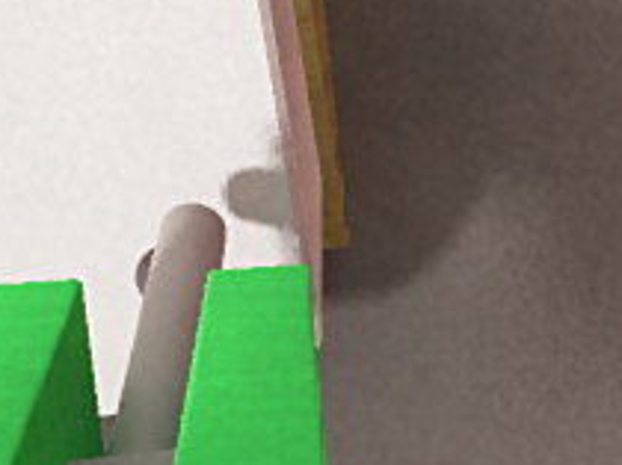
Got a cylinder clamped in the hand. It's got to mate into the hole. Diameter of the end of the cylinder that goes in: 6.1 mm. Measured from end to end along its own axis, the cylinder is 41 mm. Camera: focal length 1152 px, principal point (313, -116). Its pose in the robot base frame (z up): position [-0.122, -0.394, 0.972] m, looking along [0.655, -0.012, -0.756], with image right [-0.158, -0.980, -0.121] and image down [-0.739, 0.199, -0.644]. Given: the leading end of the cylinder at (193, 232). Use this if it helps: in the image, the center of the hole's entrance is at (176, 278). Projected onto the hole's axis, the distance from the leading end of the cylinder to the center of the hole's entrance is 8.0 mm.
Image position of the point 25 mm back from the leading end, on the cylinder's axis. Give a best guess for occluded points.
(155, 439)
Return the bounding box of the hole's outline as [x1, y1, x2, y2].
[135, 241, 218, 313]
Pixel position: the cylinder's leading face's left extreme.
(159, 226)
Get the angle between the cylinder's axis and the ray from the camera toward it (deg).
33°
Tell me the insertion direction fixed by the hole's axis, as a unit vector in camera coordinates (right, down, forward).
[0.00, -0.28, 0.96]
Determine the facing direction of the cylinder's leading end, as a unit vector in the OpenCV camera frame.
[0.00, -0.28, 0.96]
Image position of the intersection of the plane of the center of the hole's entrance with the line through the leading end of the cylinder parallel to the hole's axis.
(201, 185)
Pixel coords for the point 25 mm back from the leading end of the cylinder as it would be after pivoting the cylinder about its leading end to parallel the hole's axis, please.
(155, 439)
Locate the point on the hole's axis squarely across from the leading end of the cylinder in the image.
(166, 331)
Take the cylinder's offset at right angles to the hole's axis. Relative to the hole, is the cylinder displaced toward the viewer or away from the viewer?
Toward the viewer
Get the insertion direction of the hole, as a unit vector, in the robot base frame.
[0.83, -0.07, -0.55]
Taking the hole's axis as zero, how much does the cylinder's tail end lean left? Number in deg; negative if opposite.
0
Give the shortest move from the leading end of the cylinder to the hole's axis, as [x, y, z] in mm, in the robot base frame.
[-5.0, 4.6, -8.2]
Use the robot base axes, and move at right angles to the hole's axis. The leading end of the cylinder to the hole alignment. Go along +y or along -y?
+y
